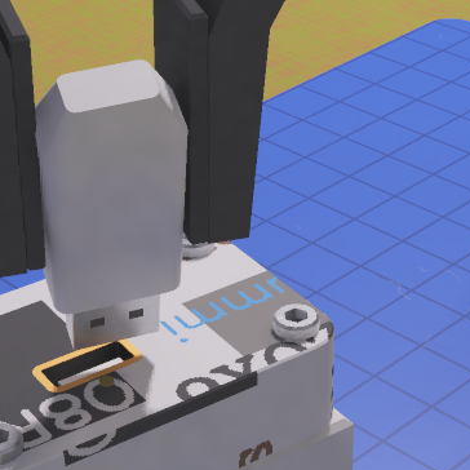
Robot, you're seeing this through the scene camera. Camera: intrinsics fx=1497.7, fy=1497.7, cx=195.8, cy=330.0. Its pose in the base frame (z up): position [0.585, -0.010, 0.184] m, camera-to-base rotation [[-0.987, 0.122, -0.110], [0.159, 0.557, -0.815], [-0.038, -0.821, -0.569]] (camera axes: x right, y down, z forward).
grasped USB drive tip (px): [112, 328]
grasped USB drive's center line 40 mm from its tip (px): [108, 131]
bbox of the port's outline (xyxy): [39, 340, 135, 388]
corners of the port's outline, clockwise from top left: [39, 370], [117, 340], [135, 356], [56, 388]
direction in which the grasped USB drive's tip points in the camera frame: [-0.04, 0.56, 0.83]
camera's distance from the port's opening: 20.5 cm
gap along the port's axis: 4.3 mm
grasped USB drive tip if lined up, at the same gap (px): [85, 338]
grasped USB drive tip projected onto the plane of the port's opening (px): [114, 354]

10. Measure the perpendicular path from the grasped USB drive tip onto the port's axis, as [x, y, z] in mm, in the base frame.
[3.9, 1.5, 0.0]

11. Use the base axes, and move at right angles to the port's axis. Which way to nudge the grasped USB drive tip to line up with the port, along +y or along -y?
+y

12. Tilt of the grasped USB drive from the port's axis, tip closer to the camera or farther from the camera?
farther

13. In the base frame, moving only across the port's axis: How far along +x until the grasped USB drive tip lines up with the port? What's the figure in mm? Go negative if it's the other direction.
3.9

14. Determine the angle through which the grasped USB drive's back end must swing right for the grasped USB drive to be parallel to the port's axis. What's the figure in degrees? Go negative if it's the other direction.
-2

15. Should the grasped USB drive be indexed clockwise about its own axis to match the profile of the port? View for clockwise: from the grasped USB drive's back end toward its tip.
no

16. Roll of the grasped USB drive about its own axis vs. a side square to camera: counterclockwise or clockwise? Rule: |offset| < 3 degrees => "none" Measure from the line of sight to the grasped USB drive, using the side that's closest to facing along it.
counterclockwise

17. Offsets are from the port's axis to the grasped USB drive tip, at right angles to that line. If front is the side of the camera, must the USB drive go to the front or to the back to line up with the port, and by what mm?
To the front, 1.7 mm.

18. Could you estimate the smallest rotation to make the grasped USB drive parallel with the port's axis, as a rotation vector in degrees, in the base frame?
[22, 1, 0]
